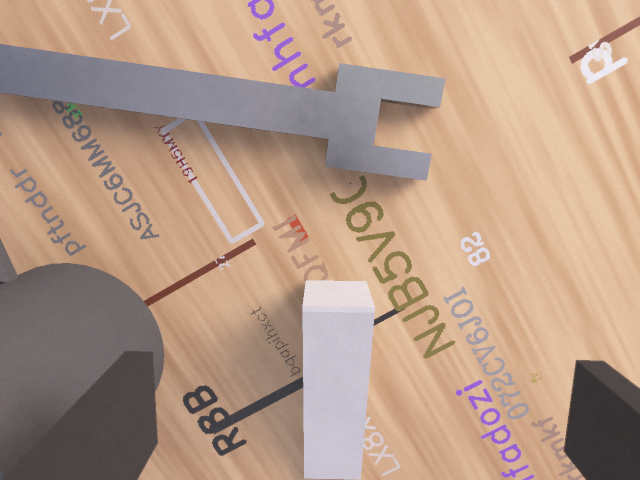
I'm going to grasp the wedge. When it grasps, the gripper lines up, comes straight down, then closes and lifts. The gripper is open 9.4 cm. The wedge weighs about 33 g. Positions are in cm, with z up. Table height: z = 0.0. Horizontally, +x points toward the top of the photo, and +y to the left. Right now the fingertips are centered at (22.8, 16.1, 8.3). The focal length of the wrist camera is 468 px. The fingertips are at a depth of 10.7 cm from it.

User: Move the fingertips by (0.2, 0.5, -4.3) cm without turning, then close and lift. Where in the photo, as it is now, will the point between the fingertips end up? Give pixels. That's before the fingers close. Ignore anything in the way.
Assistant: (335, 320)

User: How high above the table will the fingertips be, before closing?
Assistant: 4.0 cm

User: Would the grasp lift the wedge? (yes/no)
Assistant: no

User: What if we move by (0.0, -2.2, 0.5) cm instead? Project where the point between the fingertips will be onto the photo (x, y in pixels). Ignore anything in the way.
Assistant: (463, 411)

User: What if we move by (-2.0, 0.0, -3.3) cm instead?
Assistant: (352, 403)

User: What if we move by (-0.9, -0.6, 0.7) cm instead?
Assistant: (392, 454)

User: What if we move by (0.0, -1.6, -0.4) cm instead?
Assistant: (429, 391)

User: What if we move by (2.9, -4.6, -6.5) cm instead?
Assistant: (478, 225)

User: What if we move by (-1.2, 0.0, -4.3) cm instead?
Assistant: (350, 361)

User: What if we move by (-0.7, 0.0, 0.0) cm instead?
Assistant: (361, 427)
